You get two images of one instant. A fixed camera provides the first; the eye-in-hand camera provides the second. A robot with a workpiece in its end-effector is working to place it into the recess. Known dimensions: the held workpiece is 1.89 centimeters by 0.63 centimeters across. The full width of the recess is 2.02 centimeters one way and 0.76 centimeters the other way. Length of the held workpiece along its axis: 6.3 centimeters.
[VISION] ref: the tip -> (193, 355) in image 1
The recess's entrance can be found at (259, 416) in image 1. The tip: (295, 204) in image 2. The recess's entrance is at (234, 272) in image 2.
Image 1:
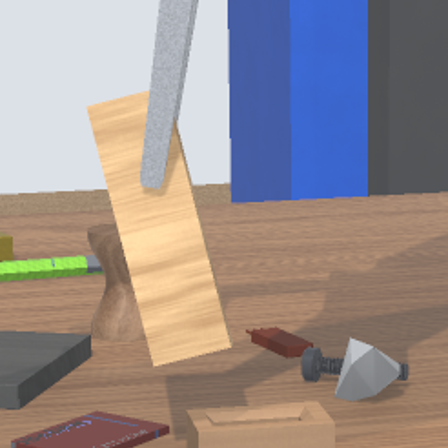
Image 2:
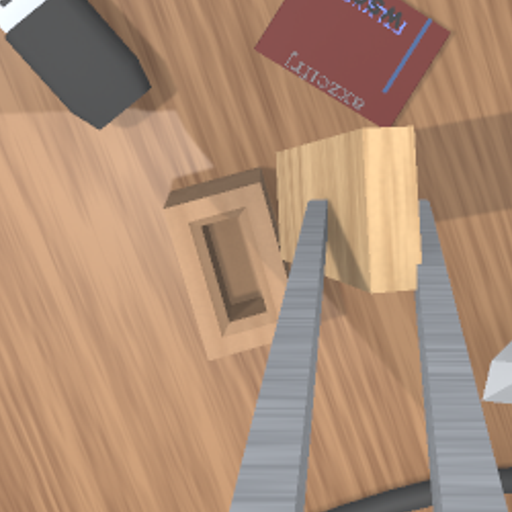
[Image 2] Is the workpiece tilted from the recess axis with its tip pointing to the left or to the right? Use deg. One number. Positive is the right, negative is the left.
-8

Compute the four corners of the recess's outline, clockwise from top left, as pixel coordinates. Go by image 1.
(213, 414), (298, 409), (305, 417), (219, 423)

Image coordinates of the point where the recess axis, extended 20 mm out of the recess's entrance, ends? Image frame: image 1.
(258, 332)

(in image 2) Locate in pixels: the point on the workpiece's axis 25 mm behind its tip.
(324, 205)

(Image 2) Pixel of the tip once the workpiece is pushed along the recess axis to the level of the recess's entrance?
(293, 188)

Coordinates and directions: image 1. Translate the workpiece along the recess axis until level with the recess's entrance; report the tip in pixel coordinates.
(194, 402)

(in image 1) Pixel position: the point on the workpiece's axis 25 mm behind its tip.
(167, 253)

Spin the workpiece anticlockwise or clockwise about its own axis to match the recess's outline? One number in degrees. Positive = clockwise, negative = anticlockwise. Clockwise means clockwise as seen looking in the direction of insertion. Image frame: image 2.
-14

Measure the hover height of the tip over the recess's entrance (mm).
11.5

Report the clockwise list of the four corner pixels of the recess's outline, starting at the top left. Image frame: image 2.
(200, 228), (239, 218), (267, 315), (229, 326)

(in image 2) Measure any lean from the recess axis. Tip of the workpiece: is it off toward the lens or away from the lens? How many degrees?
Away from the lens, 14°

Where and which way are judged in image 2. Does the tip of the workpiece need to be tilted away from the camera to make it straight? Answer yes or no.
no

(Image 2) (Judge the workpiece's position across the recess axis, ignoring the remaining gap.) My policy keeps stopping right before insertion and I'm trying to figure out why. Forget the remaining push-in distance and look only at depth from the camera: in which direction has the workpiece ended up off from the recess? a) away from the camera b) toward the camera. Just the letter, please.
b

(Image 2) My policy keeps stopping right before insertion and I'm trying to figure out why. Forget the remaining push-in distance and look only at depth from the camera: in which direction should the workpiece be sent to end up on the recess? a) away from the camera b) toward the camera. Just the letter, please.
a

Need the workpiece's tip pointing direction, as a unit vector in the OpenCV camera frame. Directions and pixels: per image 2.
[-0.25, 0.12, 0.96]

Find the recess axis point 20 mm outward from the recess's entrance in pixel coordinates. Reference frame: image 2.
(230, 311)
